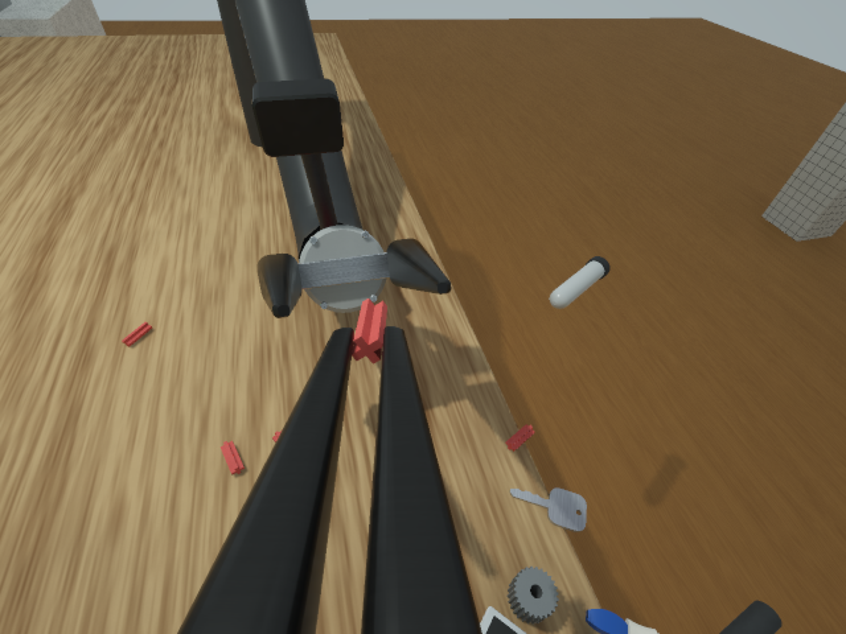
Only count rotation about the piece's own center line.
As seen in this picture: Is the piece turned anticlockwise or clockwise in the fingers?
Anticlockwise
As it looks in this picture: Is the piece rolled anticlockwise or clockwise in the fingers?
Anticlockwise
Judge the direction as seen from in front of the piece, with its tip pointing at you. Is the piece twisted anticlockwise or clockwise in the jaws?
Clockwise
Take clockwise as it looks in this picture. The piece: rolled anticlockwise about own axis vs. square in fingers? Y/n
Yes
